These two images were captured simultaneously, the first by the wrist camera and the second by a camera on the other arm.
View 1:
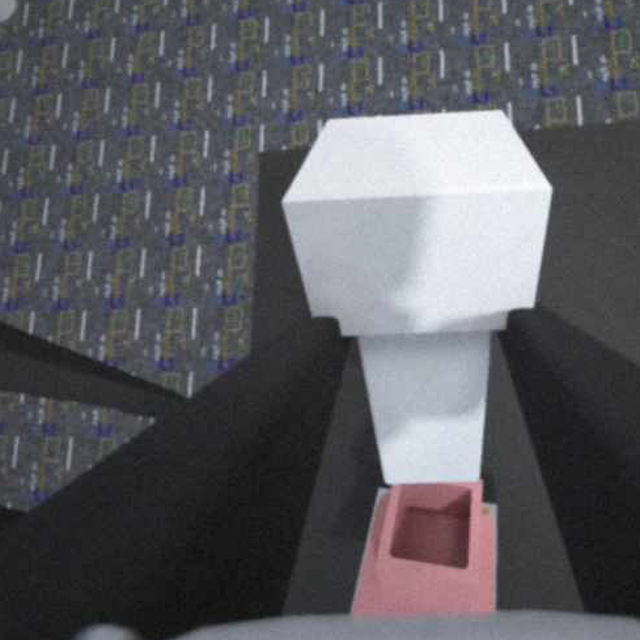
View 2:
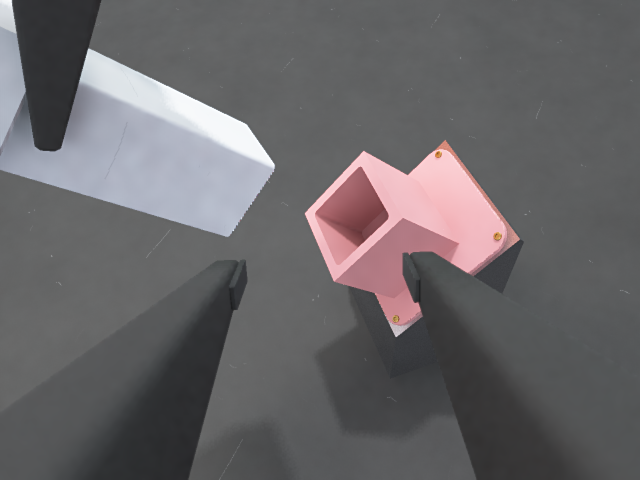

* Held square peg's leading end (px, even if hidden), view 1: (430, 439)
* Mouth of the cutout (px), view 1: (432, 520)
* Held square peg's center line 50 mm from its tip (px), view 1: (426, 362)
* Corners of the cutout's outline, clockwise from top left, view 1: (403, 478), (472, 487), (467, 570), (388, 556)
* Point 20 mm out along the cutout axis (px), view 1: (431, 502)
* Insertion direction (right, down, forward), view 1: [0.05, 0.80, 0.60]
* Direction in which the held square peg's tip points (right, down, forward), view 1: [0.05, 0.81, 0.59]
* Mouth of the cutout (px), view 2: (349, 215)
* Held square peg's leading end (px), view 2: (238, 179)
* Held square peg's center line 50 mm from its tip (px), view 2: (130, 137)
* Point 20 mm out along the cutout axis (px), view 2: (322, 204)
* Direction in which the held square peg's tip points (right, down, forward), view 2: [0.71, 0.24, 0.66]
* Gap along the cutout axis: 68 mm
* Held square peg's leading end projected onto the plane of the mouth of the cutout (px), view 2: (342, 221)
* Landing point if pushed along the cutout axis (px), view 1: (433, 510)
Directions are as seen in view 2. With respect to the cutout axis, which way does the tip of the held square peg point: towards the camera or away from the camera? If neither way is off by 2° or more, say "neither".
neither
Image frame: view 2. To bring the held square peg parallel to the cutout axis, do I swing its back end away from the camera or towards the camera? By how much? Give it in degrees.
0°
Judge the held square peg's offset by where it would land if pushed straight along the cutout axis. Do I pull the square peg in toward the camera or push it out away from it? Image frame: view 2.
Pull it in toward the camera, 3 mm.
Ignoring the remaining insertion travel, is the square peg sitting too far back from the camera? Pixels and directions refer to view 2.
Yes.
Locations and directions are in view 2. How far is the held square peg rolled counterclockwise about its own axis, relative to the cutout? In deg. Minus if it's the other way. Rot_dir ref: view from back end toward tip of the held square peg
10
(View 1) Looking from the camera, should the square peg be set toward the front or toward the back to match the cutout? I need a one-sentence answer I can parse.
It should be set toward the front.
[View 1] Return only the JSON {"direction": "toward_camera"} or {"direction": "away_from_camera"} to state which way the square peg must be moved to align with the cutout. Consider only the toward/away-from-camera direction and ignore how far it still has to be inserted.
{"direction": "toward_camera"}
